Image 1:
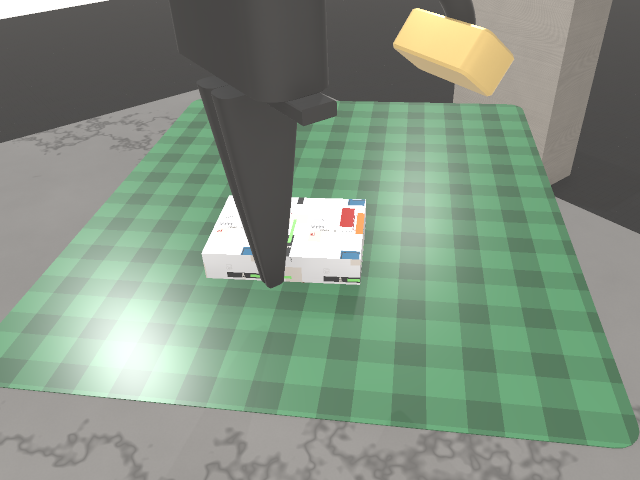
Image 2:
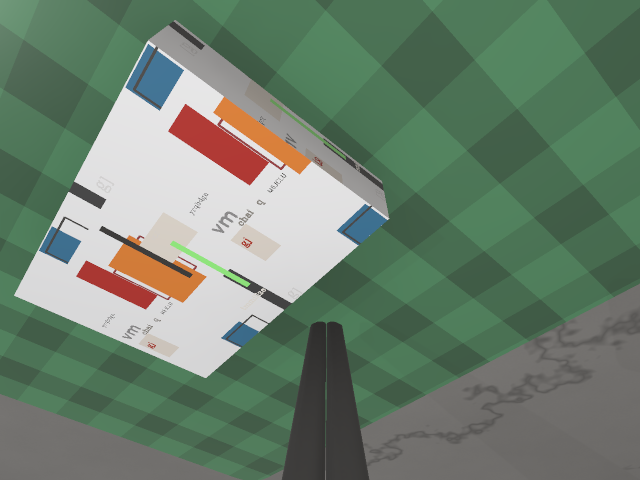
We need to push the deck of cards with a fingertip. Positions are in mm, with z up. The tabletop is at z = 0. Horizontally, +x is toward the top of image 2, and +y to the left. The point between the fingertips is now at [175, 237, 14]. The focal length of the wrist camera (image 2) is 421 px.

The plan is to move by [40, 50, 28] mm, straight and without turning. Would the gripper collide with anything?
No.

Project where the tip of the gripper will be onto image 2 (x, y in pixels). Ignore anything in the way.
[92, 307]
